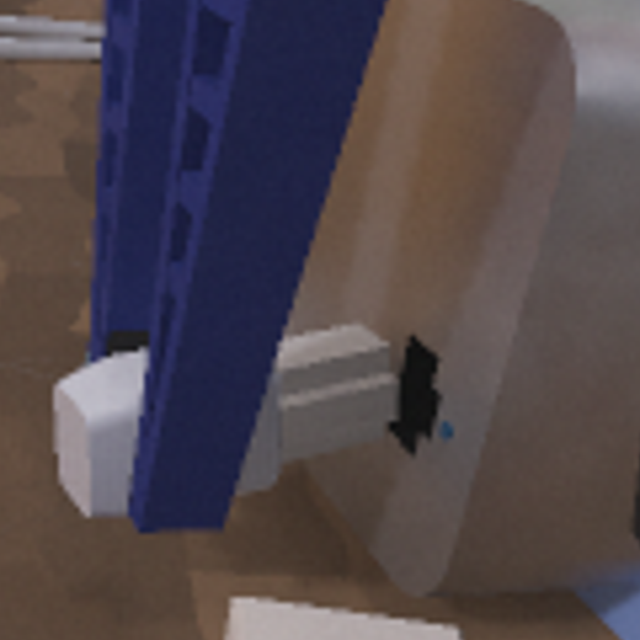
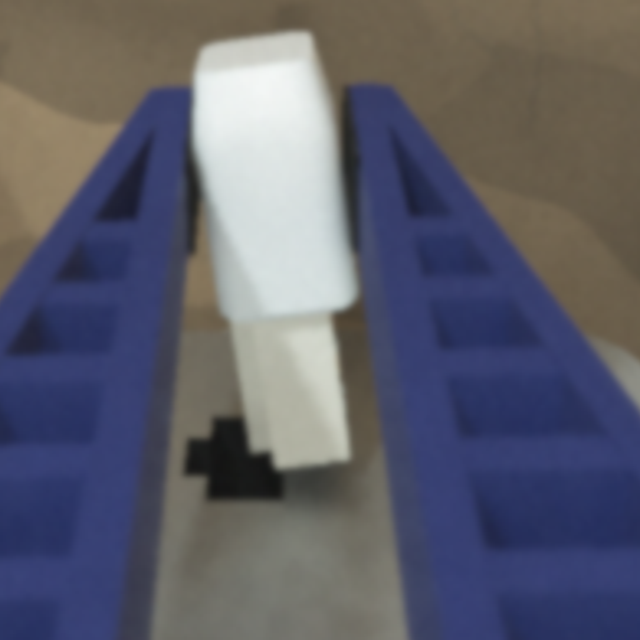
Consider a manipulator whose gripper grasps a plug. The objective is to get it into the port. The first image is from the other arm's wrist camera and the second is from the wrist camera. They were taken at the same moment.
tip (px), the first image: x=373, y=380
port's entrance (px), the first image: x=412, y=394
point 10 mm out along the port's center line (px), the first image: x=330, y=395
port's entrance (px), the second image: x=246, y=456
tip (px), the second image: x=311, y=433
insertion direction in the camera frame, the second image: [0.01, 0.92, 0.40]
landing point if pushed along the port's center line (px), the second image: x=311, y=448
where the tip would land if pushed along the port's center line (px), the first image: x=386, y=380
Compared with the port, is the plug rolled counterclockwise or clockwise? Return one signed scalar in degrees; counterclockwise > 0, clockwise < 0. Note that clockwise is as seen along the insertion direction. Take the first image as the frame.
1
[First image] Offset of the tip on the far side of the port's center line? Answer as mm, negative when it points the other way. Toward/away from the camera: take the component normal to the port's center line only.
6
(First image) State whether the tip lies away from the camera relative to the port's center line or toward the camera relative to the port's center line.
away
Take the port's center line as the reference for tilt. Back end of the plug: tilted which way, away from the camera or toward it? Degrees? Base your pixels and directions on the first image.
Toward the camera, 3°
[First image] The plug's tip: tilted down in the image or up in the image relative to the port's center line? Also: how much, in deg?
up, 12°
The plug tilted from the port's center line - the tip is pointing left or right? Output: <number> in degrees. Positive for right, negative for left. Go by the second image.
7
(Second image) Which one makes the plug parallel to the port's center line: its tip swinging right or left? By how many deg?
left, 7°
